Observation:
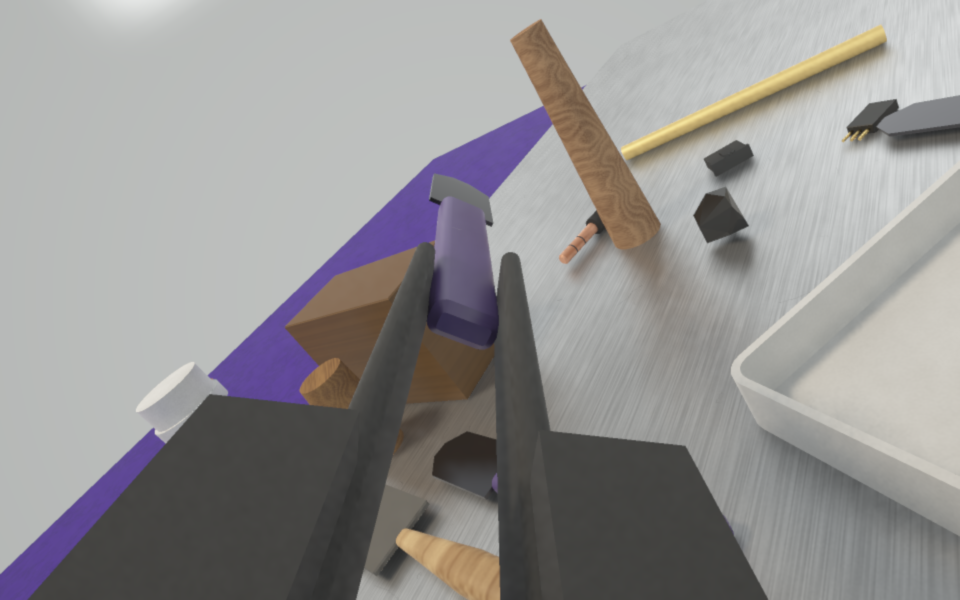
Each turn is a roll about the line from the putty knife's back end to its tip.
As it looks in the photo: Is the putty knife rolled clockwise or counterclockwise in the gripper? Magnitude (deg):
clockwise, 18 degrees
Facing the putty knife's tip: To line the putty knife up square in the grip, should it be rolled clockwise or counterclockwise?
clockwise
